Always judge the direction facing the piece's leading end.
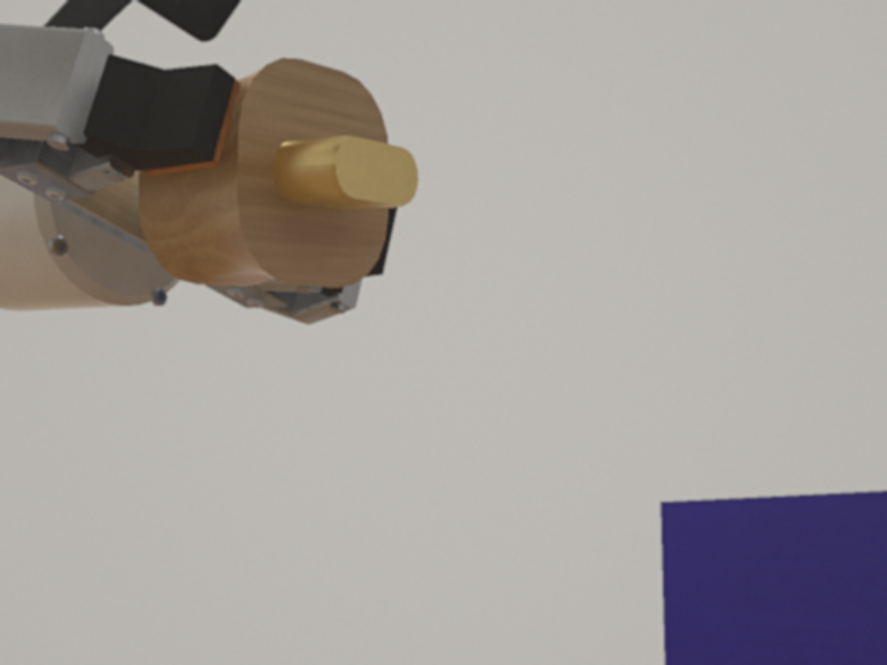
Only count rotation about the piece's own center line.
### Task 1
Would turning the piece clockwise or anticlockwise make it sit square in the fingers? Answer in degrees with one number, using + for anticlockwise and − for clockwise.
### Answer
-20

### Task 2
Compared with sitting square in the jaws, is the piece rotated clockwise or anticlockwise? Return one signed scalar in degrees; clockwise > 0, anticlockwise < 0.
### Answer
-20
